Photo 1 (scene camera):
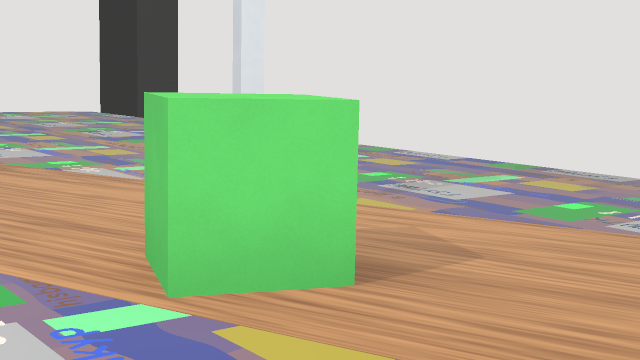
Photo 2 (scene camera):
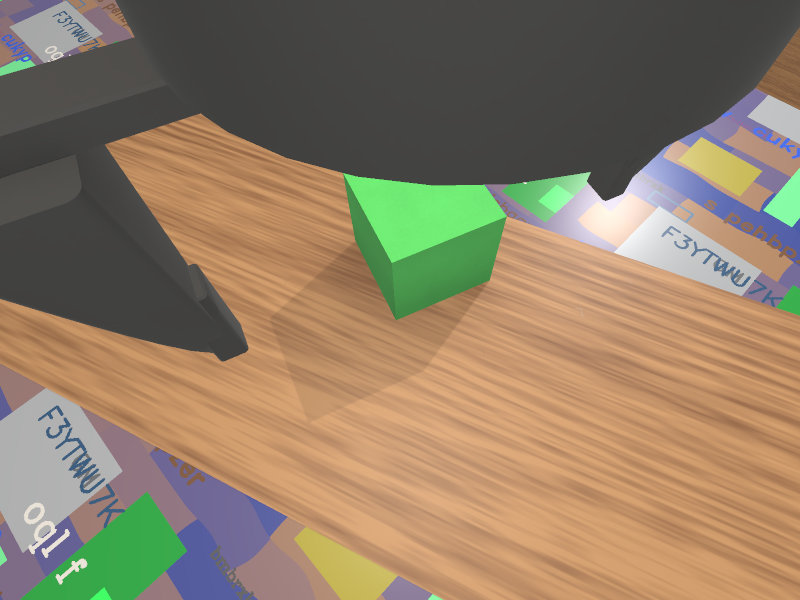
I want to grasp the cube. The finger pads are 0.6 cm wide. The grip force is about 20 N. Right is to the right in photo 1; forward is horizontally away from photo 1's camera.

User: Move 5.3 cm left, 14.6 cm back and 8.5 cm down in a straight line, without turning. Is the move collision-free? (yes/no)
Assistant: no
